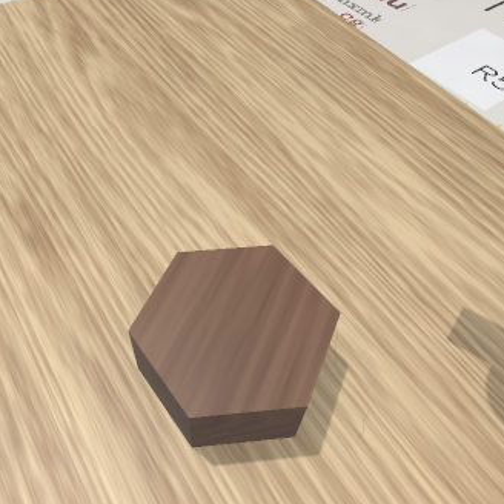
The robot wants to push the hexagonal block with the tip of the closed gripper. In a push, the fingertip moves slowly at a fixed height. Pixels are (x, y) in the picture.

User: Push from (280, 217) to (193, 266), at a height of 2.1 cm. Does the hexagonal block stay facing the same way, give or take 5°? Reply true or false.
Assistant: false
